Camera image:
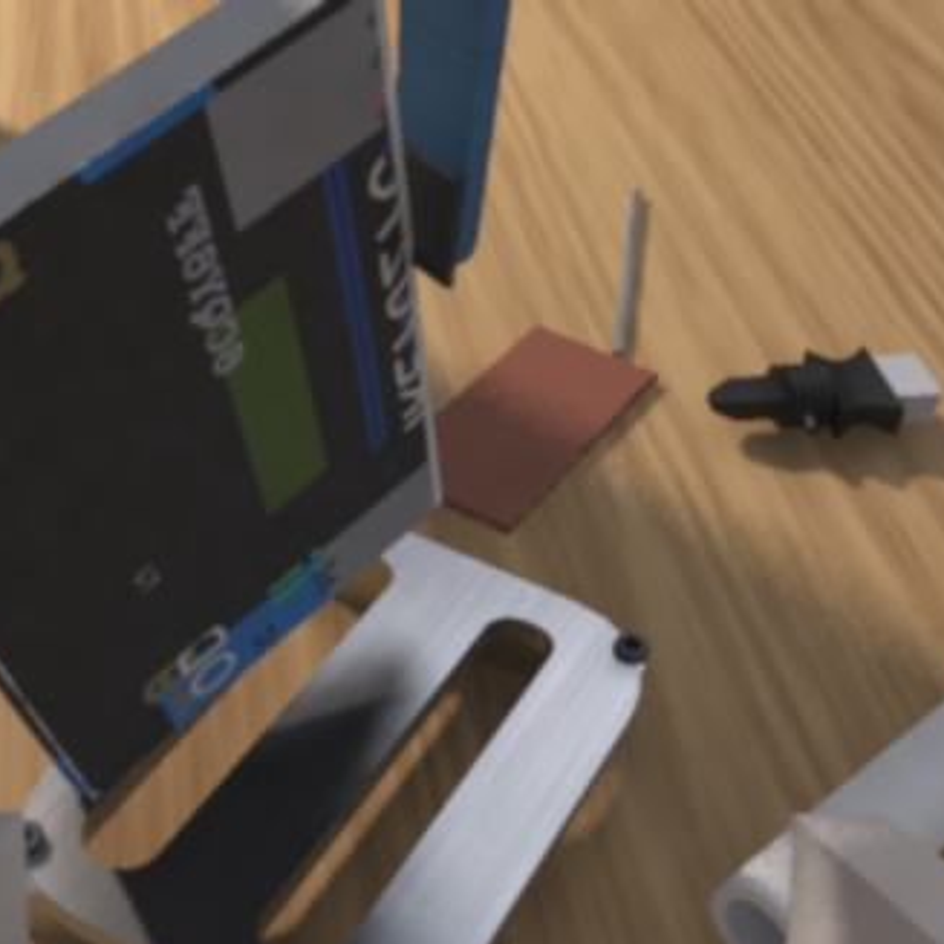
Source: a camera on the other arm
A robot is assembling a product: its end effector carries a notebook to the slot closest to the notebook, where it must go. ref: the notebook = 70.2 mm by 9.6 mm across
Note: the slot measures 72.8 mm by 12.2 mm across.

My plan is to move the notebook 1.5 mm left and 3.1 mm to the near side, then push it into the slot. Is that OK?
No. Swing the notebook's rear end 9° right and 12° to the far side, pivoting on its leading end. Turn it 16° counterclockwise, as seen from its rear end. Then make that move, and push it straight in.
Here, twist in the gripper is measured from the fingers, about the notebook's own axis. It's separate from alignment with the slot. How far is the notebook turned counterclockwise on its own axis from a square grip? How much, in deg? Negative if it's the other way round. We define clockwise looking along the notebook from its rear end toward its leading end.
7
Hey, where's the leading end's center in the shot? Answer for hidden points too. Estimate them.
(256, 629)
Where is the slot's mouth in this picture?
(250, 691)
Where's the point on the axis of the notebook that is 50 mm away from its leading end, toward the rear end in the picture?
(178, 414)
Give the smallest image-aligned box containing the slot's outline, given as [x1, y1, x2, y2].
[86, 549, 389, 868]
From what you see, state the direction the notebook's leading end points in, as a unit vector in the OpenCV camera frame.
[0.08, 0.49, 0.87]
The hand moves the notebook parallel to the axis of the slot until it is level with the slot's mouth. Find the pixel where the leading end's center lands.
(259, 676)
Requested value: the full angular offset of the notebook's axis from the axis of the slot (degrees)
15°
